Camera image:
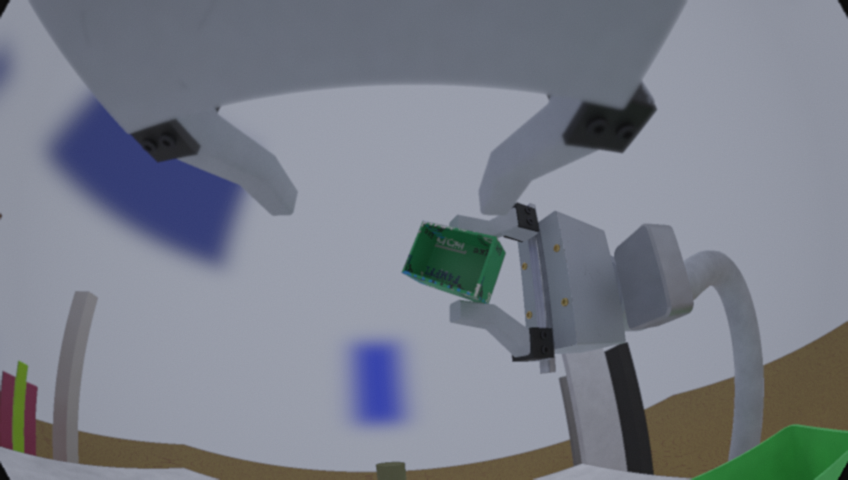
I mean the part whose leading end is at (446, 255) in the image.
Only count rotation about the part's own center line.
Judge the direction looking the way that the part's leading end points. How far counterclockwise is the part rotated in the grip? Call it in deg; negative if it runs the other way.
24

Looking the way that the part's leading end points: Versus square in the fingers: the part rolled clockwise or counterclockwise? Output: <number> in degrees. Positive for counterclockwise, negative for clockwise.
24

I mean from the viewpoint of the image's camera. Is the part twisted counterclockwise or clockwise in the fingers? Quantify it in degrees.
clockwise, 24 degrees

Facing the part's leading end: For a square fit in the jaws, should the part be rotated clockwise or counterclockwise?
counterclockwise
